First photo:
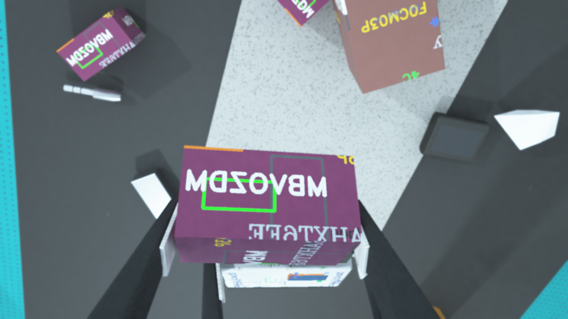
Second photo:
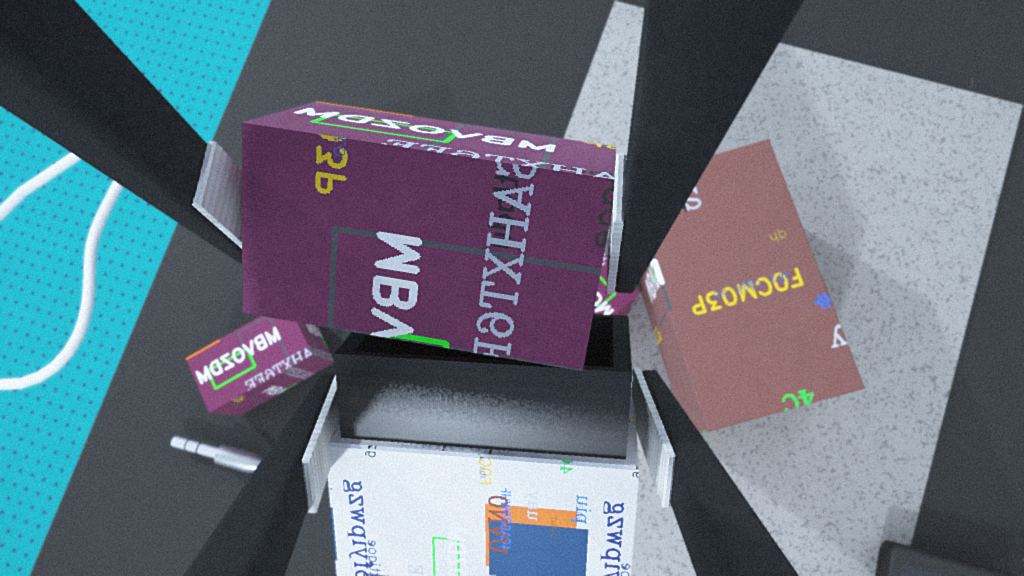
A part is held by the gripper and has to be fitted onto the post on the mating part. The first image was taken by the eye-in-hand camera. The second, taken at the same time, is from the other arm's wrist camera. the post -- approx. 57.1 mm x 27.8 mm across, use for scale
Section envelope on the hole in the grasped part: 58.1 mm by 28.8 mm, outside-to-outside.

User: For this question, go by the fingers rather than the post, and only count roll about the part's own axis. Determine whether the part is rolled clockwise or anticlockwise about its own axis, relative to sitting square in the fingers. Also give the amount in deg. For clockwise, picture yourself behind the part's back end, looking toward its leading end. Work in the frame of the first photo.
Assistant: 0 degrees
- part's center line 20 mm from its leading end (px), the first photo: (266, 207)

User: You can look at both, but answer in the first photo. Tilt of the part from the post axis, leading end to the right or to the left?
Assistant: left

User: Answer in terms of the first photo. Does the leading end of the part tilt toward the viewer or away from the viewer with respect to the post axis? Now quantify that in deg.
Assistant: 1 degree toward

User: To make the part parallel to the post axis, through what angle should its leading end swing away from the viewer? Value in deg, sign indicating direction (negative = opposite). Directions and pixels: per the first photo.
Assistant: 1
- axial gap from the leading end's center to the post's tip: 0.0062 m
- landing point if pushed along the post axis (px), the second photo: (431, 336)

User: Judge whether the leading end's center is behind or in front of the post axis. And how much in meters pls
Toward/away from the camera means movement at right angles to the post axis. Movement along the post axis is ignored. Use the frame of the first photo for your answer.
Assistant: 0.0039 m in front
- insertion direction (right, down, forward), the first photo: [-0.04, 0.46, 0.89]
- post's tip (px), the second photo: (490, 333)
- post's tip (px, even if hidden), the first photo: (287, 222)
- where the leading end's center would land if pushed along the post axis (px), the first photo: (260, 229)
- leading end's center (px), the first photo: (260, 224)
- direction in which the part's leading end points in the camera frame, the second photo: [-0.13, 0.93, 0.36]
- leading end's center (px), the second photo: (430, 308)
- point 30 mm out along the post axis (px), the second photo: (490, 190)
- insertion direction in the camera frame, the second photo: [-0.01, 0.94, 0.35]
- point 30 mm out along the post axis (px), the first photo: (291, 196)

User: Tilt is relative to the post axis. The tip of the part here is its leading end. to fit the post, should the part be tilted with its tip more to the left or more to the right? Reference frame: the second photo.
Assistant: right
